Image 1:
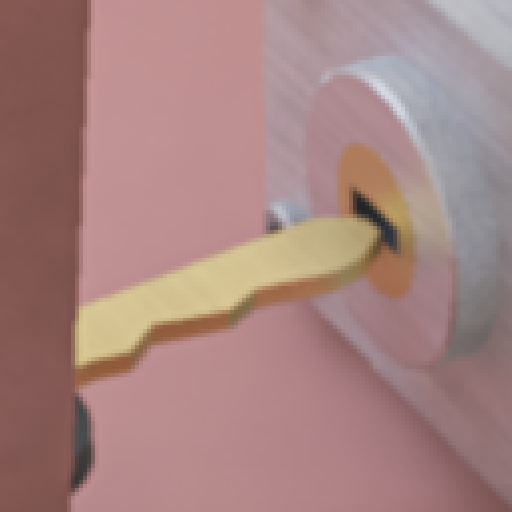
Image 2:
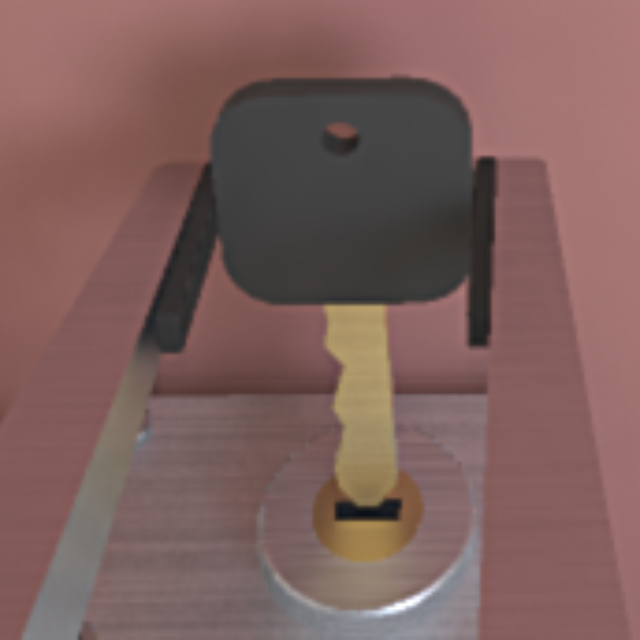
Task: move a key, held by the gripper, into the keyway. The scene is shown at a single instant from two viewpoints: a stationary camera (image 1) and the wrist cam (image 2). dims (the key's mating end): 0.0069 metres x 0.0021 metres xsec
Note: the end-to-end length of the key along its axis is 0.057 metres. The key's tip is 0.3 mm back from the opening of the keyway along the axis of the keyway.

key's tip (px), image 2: [368, 498]

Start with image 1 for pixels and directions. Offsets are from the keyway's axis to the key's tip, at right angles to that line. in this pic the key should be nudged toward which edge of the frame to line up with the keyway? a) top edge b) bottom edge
a

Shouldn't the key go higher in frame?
Yes
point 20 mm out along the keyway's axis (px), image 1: [148, 287]
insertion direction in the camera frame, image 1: [0.88, -0.26, 0.39]

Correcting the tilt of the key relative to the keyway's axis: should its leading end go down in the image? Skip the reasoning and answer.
yes

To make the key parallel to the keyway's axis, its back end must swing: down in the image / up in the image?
up
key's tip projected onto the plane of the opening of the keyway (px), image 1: [376, 235]
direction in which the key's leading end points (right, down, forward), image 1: [0.85, -0.33, 0.41]
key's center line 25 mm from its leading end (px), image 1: [97, 343]
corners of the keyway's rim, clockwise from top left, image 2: [336, 500], [401, 499], [400, 520], [333, 521]
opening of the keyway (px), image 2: [368, 510]
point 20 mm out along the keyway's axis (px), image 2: [368, 384]
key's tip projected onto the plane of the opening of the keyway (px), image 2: [368, 499]
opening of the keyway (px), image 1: [375, 220]
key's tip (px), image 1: [373, 236]
